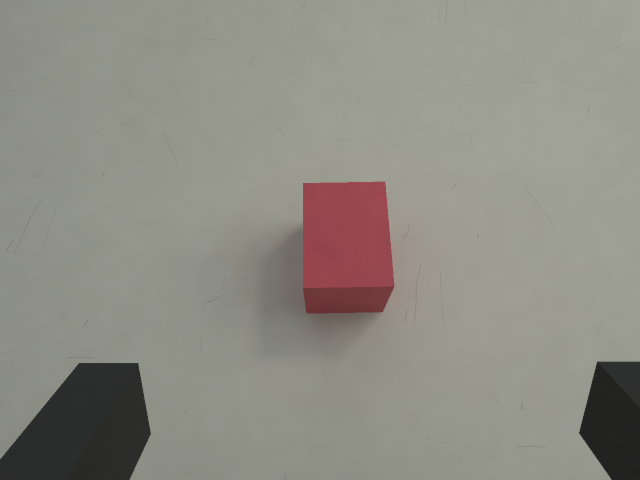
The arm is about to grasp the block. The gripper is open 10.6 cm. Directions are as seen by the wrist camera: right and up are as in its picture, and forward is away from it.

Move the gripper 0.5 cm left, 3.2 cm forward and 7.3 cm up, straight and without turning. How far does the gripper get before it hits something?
All the way

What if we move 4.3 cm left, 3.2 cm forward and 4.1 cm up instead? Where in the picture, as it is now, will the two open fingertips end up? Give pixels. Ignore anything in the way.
(48, 230) and (388, 228)

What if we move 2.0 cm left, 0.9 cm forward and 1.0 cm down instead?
(83, 422) and (488, 421)
